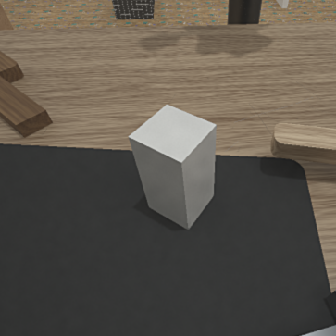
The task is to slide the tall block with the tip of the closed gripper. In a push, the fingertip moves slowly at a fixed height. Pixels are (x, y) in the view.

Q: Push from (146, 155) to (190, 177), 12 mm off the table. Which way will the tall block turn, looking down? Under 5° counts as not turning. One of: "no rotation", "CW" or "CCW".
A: CW
